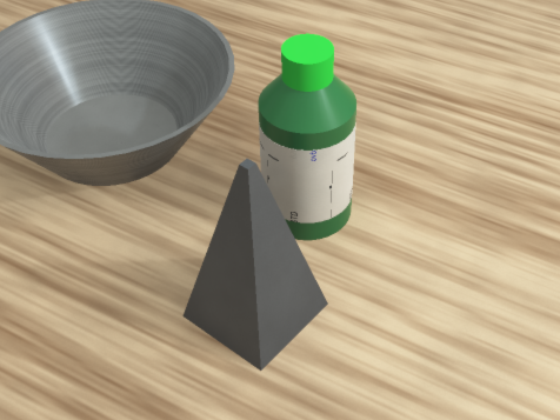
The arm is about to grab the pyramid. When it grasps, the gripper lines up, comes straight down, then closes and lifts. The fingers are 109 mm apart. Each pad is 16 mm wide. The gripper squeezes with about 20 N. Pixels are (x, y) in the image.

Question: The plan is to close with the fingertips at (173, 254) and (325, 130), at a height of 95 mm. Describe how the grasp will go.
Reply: It's held firmly, and lifts cleanly.
